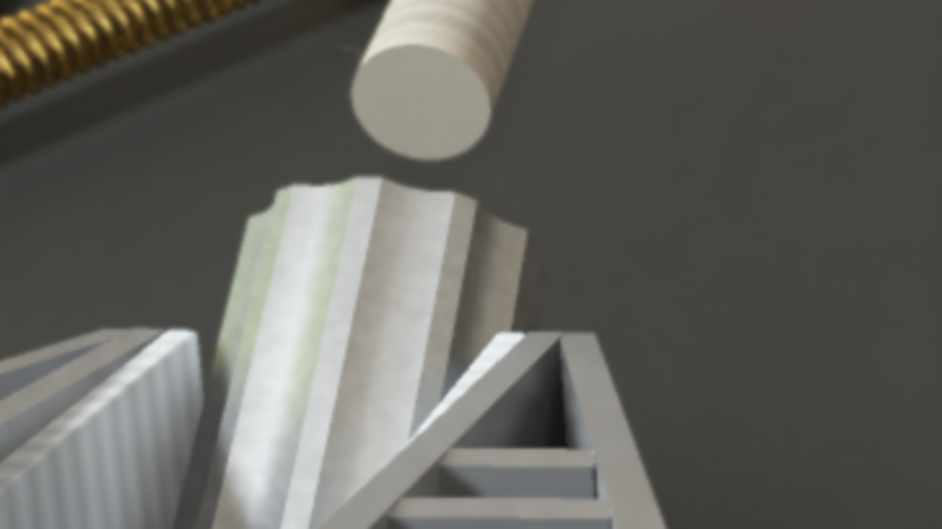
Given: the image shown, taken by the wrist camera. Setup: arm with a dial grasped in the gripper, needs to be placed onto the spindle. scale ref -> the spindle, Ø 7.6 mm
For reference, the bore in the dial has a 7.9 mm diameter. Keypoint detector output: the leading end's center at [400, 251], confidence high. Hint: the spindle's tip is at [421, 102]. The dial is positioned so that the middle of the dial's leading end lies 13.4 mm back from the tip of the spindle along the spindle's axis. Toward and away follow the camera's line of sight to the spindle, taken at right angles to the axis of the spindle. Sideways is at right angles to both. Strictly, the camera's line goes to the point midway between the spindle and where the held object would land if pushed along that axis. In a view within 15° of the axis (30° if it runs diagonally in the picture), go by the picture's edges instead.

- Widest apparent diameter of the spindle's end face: 141 px
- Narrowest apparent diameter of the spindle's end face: 112 px
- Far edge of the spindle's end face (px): [400, 154]
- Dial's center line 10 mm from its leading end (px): [363, 431]
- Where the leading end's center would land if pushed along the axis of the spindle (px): [453, 115]
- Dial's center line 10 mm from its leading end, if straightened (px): [352, 372]
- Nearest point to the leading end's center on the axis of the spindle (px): [363, 238]

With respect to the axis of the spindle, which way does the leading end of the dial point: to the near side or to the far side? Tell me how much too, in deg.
Near side, 25°

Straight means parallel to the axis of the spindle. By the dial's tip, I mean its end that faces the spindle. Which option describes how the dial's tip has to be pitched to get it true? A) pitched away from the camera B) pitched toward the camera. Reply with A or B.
A

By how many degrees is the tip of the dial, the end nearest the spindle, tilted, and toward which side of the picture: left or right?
9° to the left

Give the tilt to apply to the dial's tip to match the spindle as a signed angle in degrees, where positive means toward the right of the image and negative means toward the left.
+9°
